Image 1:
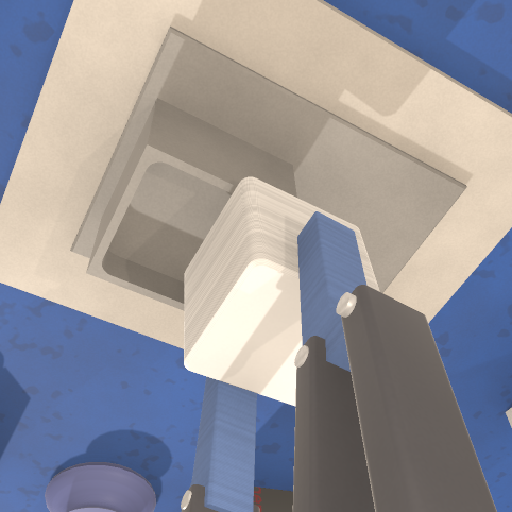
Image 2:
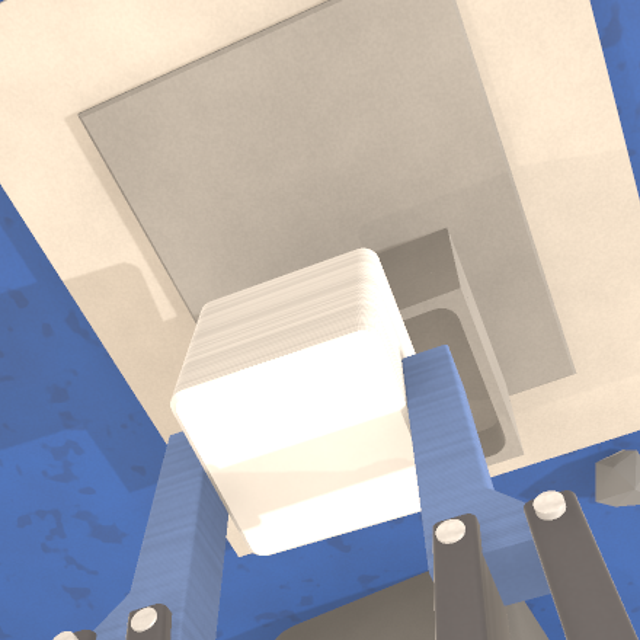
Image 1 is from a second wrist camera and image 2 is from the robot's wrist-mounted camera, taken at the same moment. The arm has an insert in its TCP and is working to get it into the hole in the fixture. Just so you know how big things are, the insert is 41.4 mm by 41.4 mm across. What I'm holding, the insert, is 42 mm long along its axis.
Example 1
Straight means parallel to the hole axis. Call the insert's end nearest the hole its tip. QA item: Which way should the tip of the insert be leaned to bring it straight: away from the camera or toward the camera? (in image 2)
The tip should be leaned 2.8° toward the camera.

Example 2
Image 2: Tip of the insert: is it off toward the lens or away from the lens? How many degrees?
Away from the lens, 2.8°

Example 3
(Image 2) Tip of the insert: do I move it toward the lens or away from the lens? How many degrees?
Toward the lens, 2.8°

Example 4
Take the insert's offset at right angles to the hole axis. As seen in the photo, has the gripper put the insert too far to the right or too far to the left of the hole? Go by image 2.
It has put it too far to the left.

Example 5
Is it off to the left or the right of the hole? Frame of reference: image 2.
left

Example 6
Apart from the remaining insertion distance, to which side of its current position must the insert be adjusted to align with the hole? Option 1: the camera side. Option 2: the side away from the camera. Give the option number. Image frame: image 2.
2

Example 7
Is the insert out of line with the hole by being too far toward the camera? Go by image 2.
Yes

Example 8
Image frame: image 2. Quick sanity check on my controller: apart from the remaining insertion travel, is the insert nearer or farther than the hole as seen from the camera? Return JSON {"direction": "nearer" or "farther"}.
{"direction": "nearer"}
